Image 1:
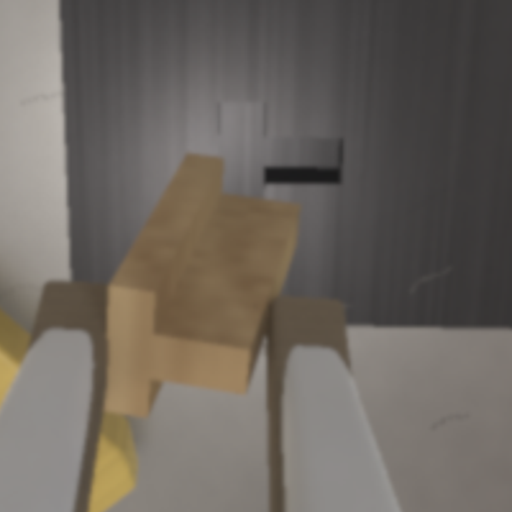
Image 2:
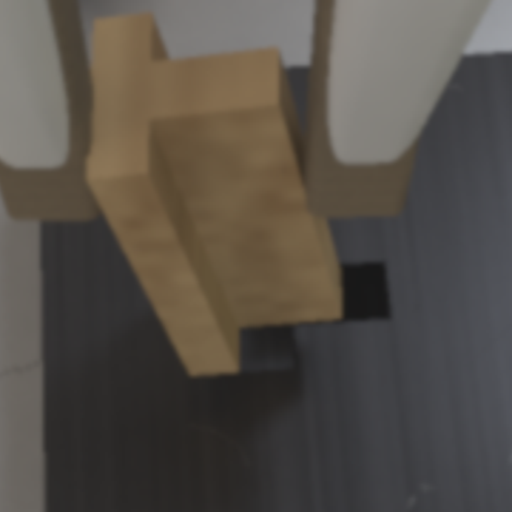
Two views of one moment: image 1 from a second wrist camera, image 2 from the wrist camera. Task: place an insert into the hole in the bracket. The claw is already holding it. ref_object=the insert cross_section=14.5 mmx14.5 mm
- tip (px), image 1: (240, 214)
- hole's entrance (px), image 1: (279, 160)
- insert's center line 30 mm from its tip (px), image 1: (190, 329)
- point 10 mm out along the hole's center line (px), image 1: (281, 194)
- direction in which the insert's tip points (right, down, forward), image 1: [0.21, -0.37, 0.90]
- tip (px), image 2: (265, 300)
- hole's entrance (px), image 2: (310, 294)
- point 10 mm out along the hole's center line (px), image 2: (313, 250)
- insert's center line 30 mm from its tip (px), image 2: (201, 133)
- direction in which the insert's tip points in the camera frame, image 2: [0.24, 0.41, 0.88]
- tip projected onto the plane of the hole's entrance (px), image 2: (264, 333)
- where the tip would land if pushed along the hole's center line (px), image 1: (240, 187)
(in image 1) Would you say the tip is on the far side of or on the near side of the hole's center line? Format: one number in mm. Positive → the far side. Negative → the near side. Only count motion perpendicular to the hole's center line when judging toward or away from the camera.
3.7
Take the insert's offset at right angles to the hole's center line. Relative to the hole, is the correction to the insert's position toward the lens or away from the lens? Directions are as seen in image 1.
Toward the lens
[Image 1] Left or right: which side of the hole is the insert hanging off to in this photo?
left
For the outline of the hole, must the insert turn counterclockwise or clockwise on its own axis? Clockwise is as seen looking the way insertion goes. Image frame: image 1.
counterclockwise
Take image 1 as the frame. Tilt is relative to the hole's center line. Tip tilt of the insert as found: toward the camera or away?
As found, the tip is tilted 2.8° away from the camera.
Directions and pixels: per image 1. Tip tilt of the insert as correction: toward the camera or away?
As correction, the tip should be tilted 2.8° toward the camera.
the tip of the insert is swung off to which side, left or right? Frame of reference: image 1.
right
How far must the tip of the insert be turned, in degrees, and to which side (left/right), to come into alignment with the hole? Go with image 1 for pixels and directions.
9.9 degrees, left
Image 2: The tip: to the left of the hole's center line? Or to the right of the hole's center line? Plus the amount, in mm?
left, 4.4 mm
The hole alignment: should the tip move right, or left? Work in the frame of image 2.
right
